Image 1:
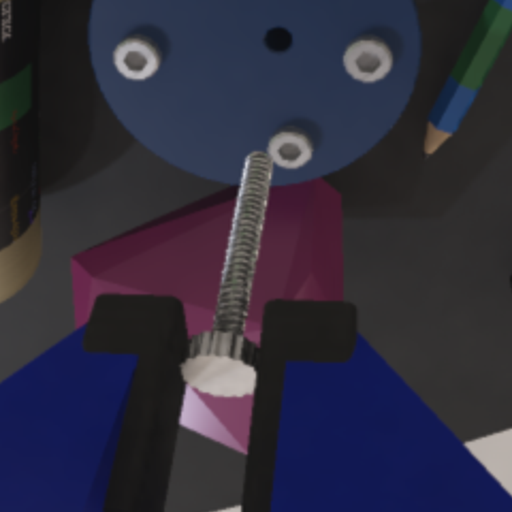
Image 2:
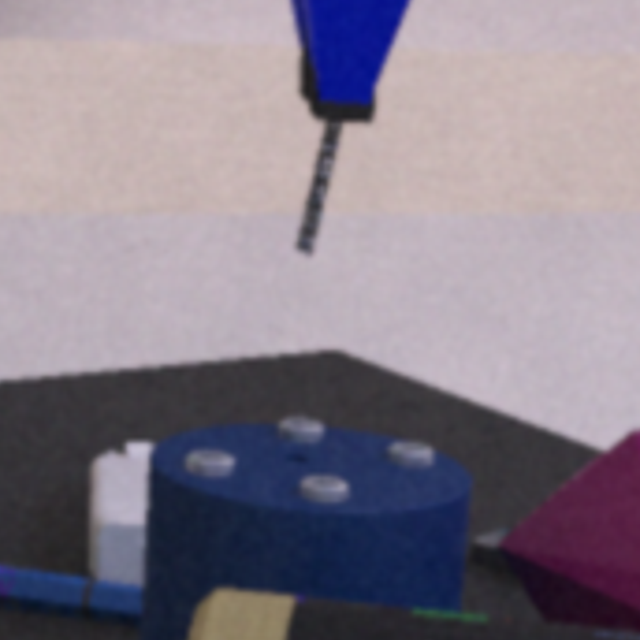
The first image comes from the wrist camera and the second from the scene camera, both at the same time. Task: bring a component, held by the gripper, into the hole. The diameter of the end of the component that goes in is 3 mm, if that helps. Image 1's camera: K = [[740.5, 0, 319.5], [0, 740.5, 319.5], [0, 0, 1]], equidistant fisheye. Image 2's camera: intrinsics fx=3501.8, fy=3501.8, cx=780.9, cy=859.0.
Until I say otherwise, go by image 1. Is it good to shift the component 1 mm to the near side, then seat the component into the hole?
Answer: No. That move goes the wrong way. Tilt the component's back end 9° to the near side, pivoting on its leading end. Shift the component 1 mm to the far side. Then push it straight in.
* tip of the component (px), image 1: (260, 160)
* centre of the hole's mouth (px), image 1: (278, 40)
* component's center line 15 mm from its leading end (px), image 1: (239, 269)
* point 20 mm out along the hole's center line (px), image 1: (265, 109)
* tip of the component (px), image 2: (303, 251)
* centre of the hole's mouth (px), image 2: (294, 457)
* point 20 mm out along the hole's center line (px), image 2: (302, 329)
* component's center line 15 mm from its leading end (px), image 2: (326, 155)
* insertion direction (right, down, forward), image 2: [-0.11, 0.93, 0.35]
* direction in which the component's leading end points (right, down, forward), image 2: [-0.28, 0.90, 0.35]
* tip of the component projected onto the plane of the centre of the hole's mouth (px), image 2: (290, 456)
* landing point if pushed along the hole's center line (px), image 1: (282, 36)

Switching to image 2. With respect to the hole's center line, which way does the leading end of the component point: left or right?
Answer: left

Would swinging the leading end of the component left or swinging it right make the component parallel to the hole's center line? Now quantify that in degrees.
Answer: right, 9°
